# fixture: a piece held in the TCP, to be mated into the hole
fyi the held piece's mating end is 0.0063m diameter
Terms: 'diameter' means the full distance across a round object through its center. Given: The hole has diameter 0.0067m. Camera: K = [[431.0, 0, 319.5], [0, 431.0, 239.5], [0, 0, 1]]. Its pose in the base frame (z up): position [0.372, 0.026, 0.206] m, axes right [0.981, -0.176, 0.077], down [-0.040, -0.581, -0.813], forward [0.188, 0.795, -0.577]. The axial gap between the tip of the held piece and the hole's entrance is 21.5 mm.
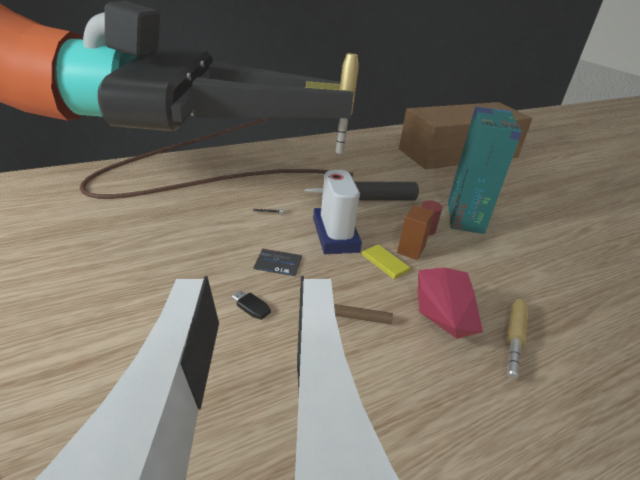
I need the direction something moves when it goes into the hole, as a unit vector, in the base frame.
[0.00, 0.00, -1.00]
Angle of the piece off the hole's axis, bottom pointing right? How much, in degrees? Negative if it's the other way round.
-1
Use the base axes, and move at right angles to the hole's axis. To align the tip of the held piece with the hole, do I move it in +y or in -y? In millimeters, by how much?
+y, 2.8 mm
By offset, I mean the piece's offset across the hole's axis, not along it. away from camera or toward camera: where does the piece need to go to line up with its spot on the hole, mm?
away from camera, 2.9 mm
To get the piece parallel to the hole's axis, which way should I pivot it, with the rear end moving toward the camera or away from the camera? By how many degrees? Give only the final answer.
Toward, 5°
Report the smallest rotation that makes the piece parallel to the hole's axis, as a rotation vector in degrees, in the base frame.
[5, -2, 0]
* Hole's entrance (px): x=336, y=176
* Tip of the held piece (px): x=339, y=153
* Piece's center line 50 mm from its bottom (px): x=348, y=84
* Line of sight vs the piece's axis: 71°
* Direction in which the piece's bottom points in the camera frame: [-0.10, 0.86, 0.50]
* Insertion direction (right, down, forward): [-0.08, 0.81, 0.58]
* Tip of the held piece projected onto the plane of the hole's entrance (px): x=336, y=178
